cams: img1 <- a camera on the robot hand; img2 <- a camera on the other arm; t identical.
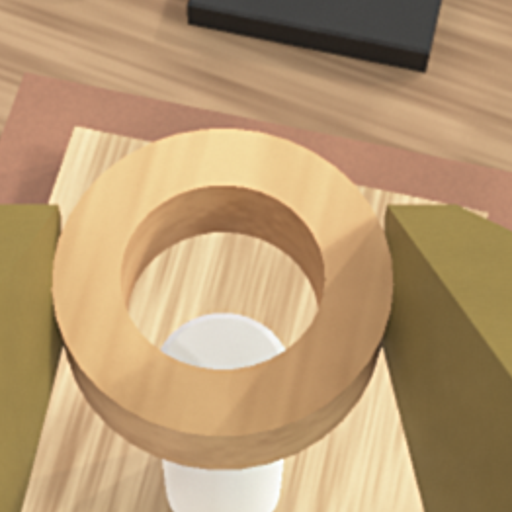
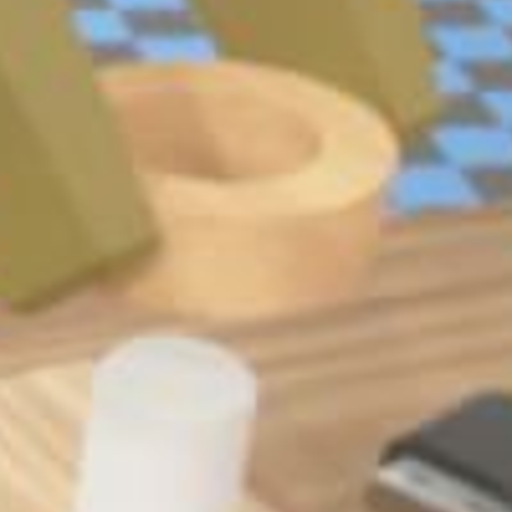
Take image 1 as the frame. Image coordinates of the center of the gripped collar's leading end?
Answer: x=222, y=317

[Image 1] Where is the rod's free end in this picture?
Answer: x=222, y=372

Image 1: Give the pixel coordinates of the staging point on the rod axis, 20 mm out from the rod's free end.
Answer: x=222, y=298

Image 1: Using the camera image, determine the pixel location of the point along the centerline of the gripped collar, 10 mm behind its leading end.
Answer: x=222, y=275

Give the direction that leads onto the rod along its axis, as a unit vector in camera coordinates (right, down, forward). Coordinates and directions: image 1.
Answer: [0.00, 0.45, 0.89]

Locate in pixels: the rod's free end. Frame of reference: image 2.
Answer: x=177, y=370

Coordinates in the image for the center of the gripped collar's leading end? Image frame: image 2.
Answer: x=198, y=233

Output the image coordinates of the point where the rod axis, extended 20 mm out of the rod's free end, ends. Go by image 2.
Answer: x=205, y=187

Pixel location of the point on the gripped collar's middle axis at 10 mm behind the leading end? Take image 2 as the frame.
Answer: x=213, y=137

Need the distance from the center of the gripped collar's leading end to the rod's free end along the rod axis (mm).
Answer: 15.2

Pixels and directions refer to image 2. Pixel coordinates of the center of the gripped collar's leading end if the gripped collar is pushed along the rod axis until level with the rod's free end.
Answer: x=176, y=370

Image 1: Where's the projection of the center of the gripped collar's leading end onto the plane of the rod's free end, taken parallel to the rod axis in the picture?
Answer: x=223, y=372
